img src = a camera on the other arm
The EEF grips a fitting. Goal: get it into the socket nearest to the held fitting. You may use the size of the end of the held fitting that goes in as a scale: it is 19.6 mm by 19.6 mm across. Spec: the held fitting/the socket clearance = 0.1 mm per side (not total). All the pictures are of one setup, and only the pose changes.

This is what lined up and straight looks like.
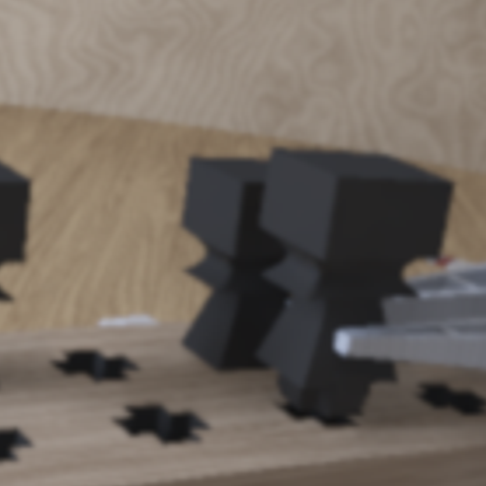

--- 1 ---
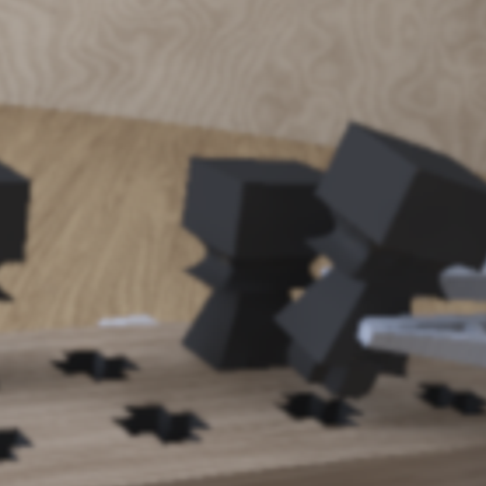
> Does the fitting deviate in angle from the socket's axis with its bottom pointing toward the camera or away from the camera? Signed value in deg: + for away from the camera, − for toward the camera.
0

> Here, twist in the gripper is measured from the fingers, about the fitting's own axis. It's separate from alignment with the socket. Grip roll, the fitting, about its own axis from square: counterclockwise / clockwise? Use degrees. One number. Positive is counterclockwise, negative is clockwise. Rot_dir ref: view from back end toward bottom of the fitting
+3

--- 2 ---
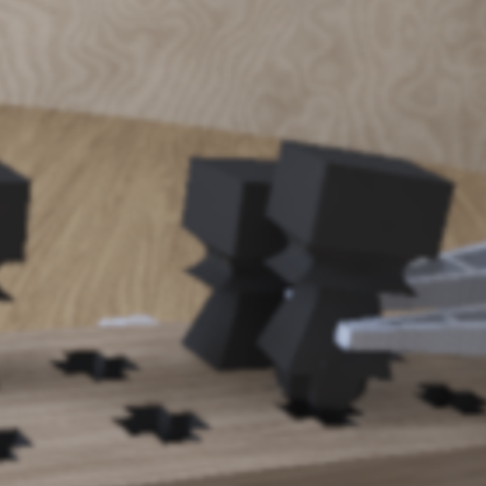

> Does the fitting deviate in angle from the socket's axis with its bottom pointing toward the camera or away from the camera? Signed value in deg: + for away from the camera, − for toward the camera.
-2

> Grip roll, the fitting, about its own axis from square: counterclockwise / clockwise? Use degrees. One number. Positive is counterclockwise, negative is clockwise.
-12

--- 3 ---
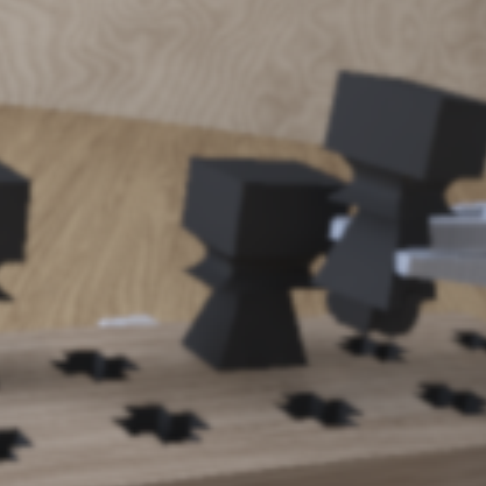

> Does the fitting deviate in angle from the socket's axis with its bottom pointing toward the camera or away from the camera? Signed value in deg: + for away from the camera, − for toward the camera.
-3

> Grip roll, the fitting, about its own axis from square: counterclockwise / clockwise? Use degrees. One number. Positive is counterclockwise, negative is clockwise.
+24

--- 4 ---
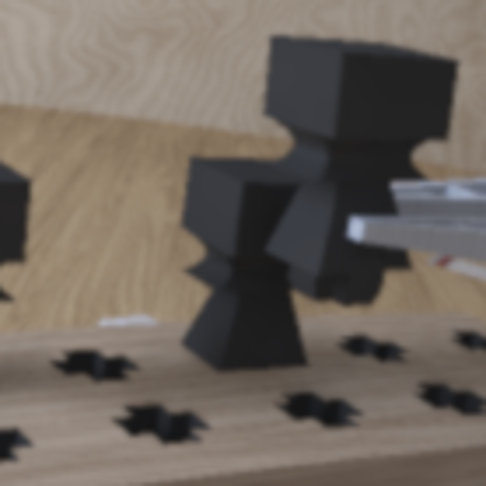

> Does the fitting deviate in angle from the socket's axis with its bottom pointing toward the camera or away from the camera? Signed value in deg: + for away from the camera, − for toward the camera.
0

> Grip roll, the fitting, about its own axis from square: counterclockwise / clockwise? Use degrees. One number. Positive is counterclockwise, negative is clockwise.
0
